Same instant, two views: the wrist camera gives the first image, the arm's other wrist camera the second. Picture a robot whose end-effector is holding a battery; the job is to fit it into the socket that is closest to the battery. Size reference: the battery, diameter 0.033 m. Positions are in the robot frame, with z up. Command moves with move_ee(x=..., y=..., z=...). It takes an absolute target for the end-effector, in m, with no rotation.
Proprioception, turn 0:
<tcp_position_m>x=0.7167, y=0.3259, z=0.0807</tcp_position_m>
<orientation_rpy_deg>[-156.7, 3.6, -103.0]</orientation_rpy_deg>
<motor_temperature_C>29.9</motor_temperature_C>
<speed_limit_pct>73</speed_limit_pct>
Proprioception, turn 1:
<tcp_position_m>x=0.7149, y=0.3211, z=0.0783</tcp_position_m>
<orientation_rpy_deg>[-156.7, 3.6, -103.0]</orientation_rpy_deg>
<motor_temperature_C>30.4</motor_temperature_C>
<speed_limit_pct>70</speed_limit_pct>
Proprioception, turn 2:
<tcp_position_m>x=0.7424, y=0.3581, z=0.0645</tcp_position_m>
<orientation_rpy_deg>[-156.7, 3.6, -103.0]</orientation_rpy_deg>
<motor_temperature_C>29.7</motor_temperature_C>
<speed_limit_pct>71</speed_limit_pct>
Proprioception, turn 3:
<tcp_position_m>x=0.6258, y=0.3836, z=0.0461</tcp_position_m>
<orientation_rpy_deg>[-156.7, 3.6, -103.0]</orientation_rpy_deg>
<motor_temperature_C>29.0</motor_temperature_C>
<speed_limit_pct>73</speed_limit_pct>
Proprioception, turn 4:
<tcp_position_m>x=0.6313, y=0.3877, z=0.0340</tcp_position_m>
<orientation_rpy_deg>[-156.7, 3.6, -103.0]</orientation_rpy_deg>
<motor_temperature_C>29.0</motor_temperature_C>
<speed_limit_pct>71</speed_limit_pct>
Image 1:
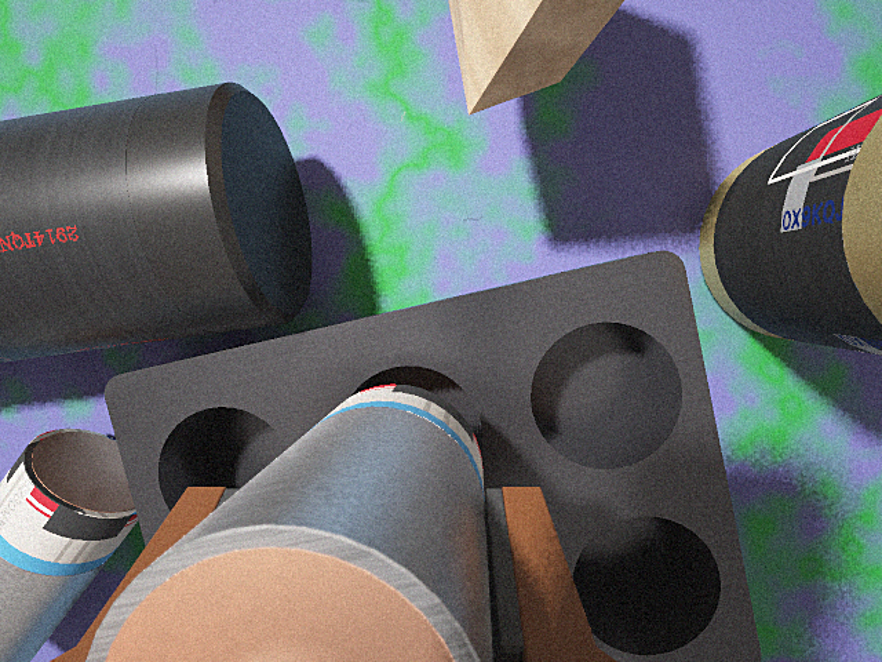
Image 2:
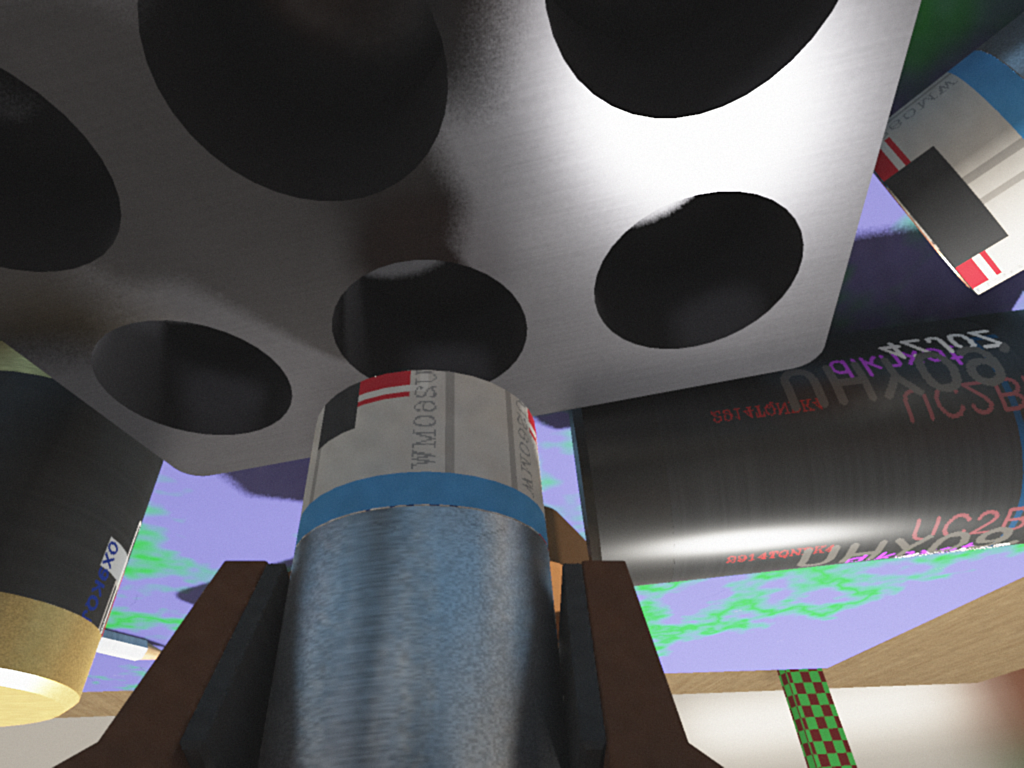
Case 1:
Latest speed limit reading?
71%
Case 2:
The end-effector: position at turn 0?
x=0.7167, y=0.3259, z=0.0807
